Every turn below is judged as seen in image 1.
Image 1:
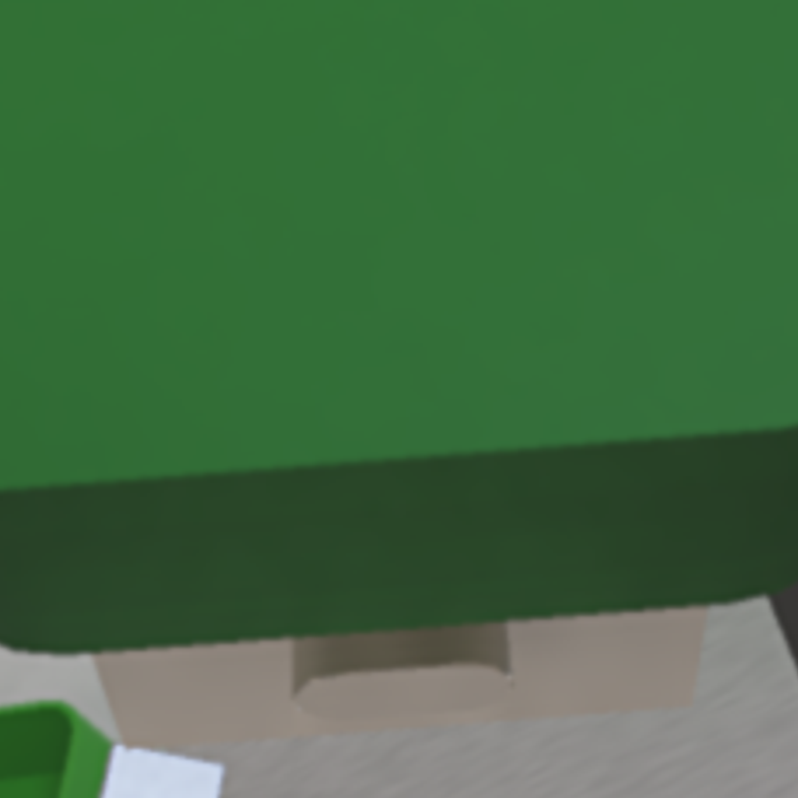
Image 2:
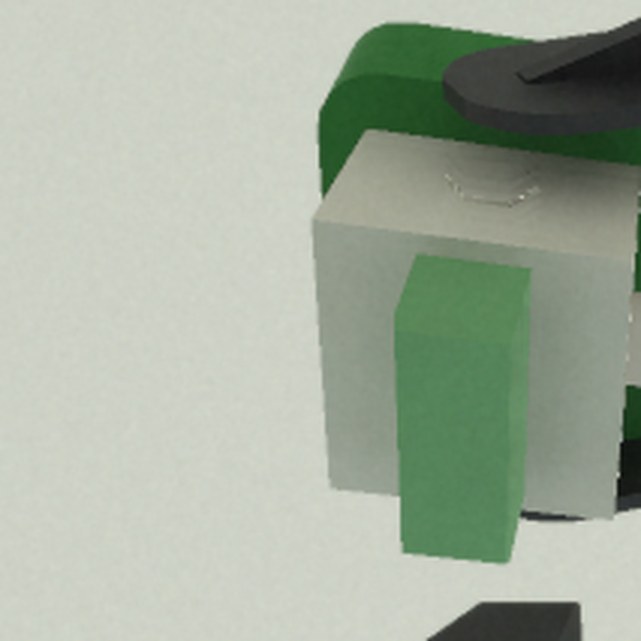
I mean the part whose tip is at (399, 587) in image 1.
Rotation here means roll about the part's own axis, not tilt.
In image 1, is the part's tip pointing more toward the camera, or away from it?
Away
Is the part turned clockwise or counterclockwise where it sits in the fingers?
Counterclockwise
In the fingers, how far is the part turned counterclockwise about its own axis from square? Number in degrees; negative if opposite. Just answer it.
4.1
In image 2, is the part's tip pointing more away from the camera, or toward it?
Toward
